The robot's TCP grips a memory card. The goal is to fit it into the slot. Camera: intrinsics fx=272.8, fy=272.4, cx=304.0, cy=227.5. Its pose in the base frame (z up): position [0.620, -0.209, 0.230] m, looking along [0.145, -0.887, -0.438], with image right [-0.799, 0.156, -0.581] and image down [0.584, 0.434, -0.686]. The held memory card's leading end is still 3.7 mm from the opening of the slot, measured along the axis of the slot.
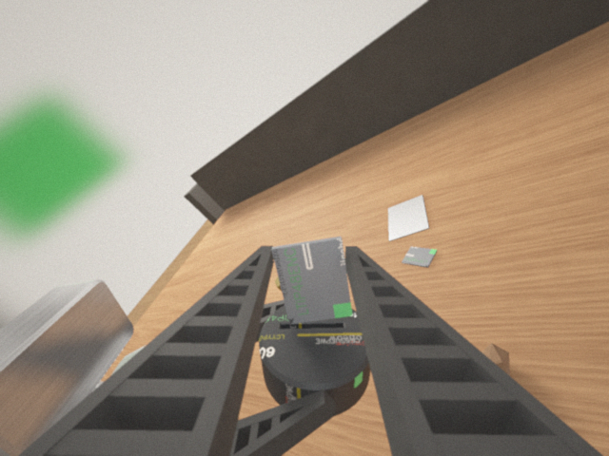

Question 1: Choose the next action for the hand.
Swing the memory card's back end 8° to the right and 6° nearer to the camera, pivoting on its leading end. Move the memory card 3.3 mm to the left. Then push it straight in.
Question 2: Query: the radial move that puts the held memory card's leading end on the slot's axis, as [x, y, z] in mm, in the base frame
[2.7, -1.0, 1.8]
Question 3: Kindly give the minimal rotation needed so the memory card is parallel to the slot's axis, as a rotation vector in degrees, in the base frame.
[-6, -7, -4]
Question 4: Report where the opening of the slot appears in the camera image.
[312, 325]
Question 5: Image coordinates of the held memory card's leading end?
[320, 318]
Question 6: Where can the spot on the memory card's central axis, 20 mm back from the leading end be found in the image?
[312, 273]
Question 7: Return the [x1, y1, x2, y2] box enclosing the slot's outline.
[280, 322, 344, 328]
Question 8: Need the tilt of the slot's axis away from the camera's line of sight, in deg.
44
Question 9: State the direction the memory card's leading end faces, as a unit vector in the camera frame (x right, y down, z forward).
[0.17, 0.92, 0.34]
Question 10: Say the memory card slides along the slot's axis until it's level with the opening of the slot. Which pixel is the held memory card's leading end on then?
[320, 325]
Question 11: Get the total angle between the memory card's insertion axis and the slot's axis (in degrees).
10
